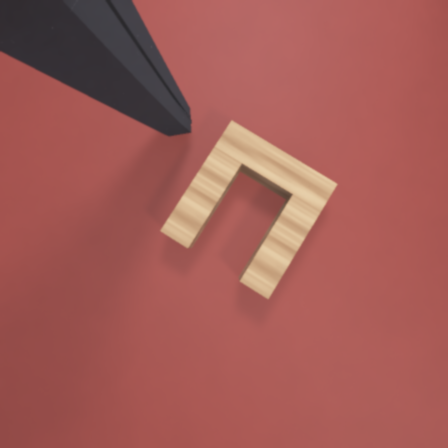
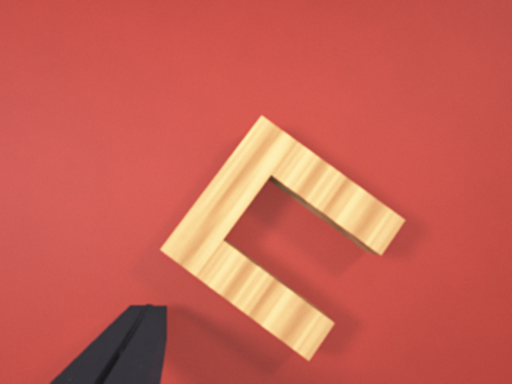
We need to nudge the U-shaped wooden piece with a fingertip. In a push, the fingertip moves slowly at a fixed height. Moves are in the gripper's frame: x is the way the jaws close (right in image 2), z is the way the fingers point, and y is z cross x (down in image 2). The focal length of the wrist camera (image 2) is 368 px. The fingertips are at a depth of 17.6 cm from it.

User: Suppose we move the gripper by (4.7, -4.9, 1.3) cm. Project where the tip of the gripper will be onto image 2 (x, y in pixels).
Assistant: (251, 214)

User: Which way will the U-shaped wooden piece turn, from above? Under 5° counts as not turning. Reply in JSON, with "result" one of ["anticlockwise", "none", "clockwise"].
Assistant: {"result": "clockwise"}
